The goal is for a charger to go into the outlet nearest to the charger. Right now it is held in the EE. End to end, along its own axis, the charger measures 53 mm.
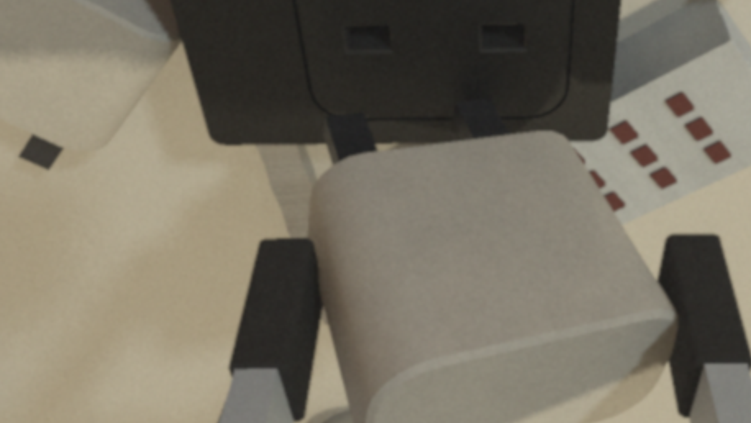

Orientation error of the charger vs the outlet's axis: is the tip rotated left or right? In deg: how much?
left, 20 deg

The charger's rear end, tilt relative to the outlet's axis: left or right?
right

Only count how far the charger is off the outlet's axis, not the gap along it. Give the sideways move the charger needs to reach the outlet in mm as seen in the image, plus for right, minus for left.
+3.4 mm

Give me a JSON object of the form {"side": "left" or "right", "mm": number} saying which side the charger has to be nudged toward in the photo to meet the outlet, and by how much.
{"side": "right", "mm": 3.4}

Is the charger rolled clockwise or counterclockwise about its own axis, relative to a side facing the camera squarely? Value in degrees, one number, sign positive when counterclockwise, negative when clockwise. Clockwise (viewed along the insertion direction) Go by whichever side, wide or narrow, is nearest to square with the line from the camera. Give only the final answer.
-24

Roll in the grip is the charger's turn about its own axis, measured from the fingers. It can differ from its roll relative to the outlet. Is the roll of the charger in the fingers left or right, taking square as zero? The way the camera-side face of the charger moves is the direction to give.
right

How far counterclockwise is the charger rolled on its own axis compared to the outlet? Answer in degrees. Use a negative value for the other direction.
-10

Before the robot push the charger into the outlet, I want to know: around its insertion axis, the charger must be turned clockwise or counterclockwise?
Counterclockwise

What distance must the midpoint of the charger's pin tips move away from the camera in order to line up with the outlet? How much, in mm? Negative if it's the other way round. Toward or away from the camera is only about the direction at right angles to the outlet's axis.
-12.5

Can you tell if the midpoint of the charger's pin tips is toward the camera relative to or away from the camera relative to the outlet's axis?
away
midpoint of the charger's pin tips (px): (408, 114)
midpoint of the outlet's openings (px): (435, 38)
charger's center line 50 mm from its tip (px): (521, 375)
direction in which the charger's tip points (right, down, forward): [-0.34, -0.59, 0.73]
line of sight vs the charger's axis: 44 deg
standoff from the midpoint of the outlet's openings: 4.8 mm
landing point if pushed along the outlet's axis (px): (410, 95)
